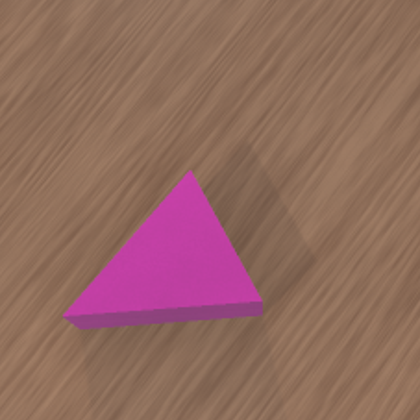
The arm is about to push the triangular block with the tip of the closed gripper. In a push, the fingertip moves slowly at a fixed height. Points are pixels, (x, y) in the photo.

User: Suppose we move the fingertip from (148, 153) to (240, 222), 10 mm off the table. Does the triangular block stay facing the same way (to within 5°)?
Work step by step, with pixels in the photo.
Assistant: In the photo, it goes mostly right.
The center of mass is at (176, 270).
The push's line passes above the center of mass.
Pushing right, above the center of mass, turns it clockwise.
Answer: No.
